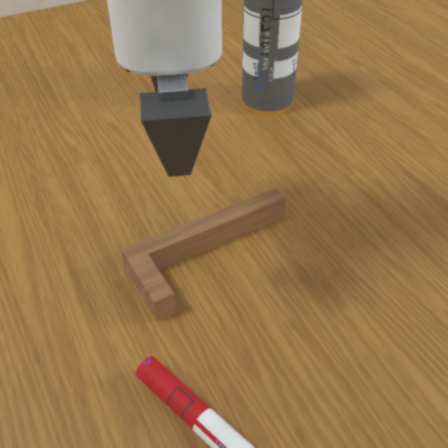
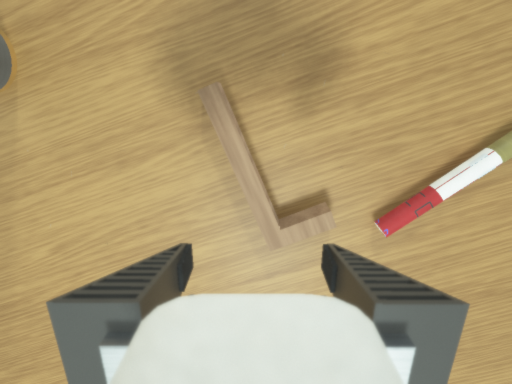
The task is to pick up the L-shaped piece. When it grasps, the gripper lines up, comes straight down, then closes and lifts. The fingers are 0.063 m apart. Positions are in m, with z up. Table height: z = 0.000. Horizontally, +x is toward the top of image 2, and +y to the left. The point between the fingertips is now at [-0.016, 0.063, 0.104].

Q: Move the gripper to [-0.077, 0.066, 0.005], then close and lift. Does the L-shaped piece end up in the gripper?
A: No.

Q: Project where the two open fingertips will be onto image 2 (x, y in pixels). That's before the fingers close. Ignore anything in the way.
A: [218, 257] and [289, 258]

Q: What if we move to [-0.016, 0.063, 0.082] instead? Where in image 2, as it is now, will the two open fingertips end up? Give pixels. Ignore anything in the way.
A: [201, 234] and [313, 234]

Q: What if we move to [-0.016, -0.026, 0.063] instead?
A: [349, 221] and [450, 221]

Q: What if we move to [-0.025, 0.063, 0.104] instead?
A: [193, 271] and [319, 272]

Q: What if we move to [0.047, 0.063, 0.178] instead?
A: [77, 162] and [437, 163]
